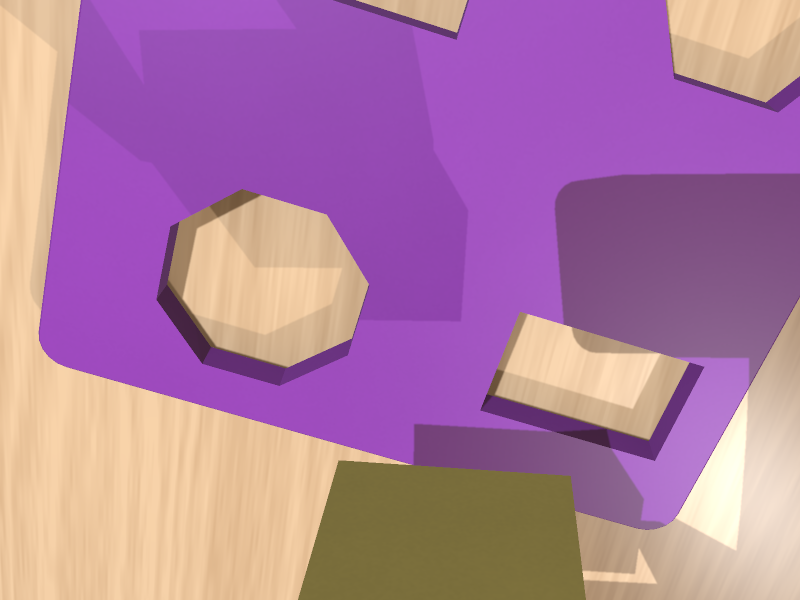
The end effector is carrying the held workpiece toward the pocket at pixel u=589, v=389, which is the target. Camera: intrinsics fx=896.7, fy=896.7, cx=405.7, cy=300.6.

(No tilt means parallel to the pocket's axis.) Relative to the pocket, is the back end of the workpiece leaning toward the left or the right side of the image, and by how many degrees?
Toward the left side, 2 degrees
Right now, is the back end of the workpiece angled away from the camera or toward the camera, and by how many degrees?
Toward the camera, 3 degrees
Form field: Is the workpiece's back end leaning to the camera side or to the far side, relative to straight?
The back end leans 3° to the camera side.
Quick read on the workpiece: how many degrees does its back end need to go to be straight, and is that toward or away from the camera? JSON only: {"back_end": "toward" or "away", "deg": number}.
{"back_end": "away", "deg": 3}
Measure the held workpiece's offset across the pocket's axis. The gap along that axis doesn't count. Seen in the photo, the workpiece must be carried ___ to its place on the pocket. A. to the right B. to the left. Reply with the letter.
A
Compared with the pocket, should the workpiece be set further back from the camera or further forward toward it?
Further forward
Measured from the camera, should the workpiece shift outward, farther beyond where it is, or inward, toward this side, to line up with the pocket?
Inward
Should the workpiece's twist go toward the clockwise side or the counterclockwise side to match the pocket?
clockwise
